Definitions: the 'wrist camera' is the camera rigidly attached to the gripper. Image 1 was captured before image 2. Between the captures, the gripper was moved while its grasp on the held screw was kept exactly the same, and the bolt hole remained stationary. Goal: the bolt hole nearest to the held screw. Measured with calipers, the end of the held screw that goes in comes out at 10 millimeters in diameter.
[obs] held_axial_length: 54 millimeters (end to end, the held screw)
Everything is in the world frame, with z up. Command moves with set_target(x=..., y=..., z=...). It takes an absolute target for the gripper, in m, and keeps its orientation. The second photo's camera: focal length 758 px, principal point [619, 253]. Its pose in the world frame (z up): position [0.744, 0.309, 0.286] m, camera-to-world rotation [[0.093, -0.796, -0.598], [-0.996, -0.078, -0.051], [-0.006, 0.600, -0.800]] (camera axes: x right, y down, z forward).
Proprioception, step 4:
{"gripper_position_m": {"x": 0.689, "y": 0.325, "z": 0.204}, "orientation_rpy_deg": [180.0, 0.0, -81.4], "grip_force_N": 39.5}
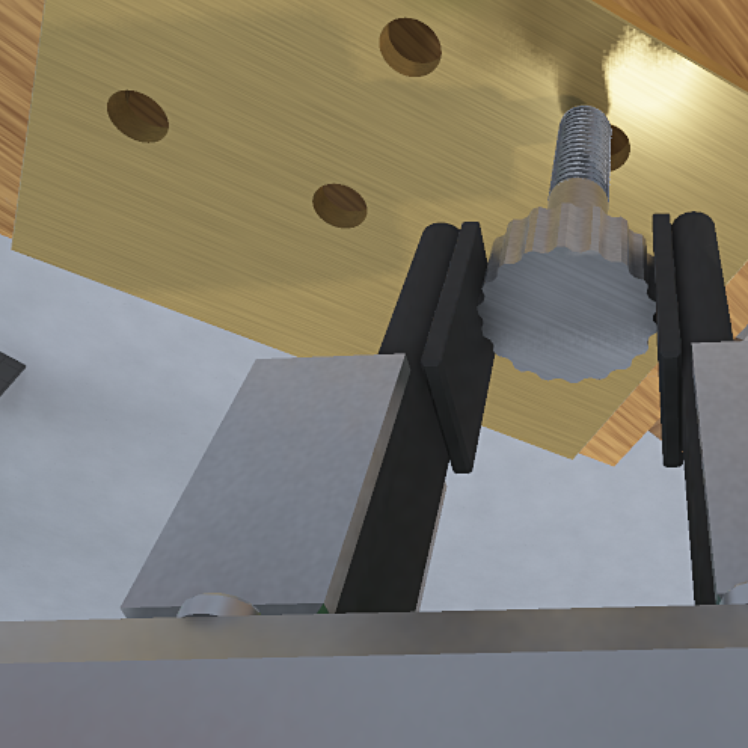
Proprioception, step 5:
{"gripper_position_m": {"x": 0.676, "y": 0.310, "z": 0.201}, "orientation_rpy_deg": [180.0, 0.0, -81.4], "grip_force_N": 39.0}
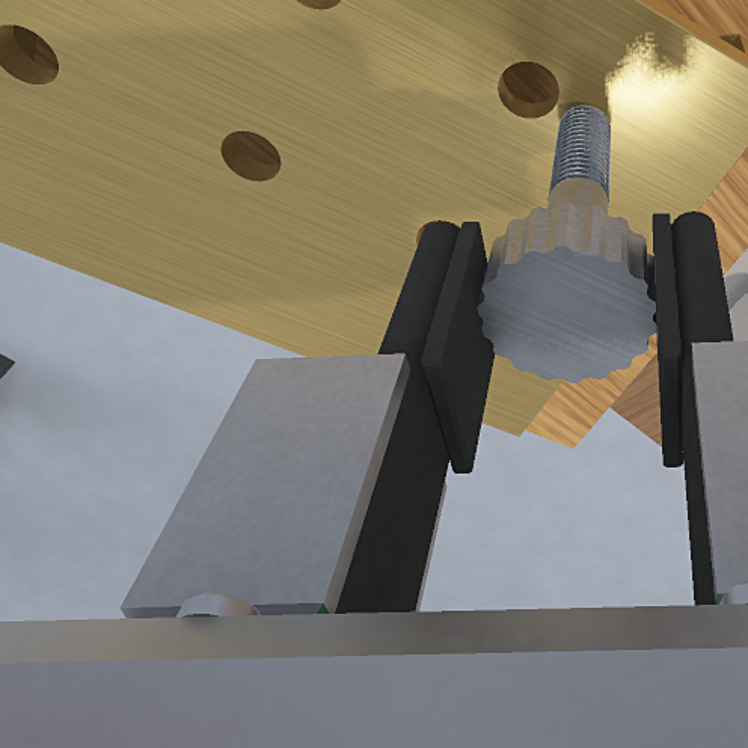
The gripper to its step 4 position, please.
set_target(x=0.689, y=0.325, z=0.204)
